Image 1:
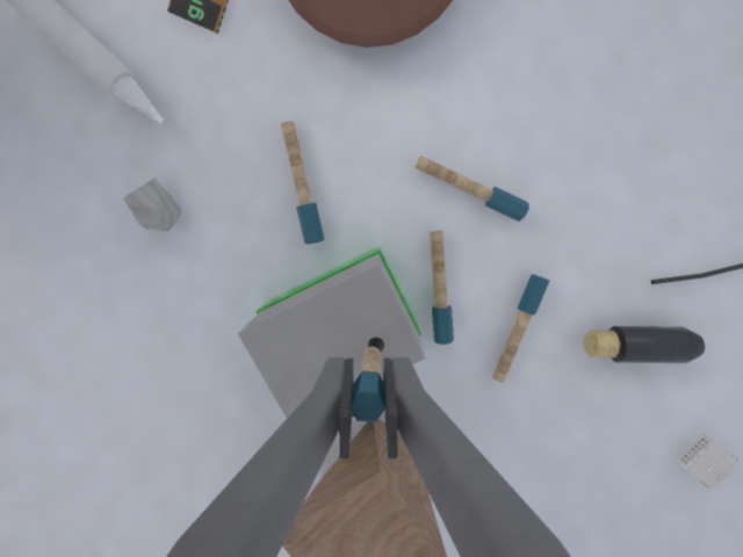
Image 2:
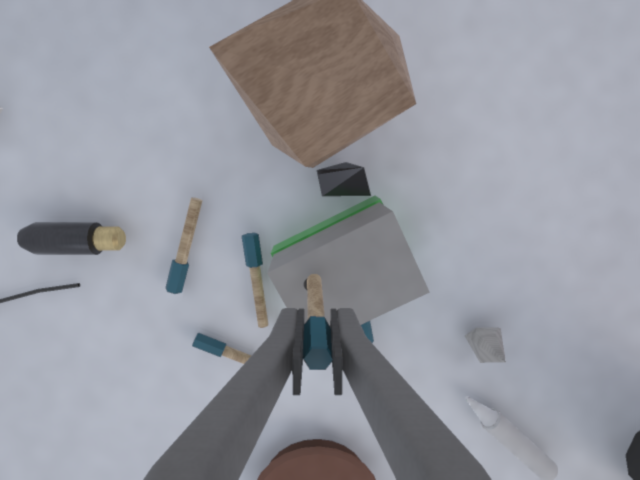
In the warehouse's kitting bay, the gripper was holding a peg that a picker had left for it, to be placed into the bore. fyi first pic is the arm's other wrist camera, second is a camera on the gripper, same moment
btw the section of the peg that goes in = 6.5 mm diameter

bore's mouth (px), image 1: [376, 345]
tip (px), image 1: [372, 354]
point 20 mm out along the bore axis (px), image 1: [375, 363]
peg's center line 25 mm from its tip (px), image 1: [370, 372]
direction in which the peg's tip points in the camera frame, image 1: [0.03, -0.08, 1.00]
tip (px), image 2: [314, 280]
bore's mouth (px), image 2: [310, 284]
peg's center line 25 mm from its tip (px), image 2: [315, 307]
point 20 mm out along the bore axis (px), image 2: [311, 300]
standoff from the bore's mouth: 3 mm
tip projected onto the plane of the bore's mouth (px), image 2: [314, 278]
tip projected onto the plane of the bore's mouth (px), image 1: [372, 352]
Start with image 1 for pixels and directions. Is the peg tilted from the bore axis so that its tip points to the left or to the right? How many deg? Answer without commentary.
1° right
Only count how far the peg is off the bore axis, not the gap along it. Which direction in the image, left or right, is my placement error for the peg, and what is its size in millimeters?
Left, 2 mm
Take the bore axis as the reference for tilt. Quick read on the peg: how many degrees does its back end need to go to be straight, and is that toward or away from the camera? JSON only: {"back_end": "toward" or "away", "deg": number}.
{"back_end": "away", "deg": 7}
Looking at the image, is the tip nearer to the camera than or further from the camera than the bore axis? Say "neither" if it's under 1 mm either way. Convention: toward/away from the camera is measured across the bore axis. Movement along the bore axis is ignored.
further
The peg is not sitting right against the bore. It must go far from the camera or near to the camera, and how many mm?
Near to the camera, by 3 mm.
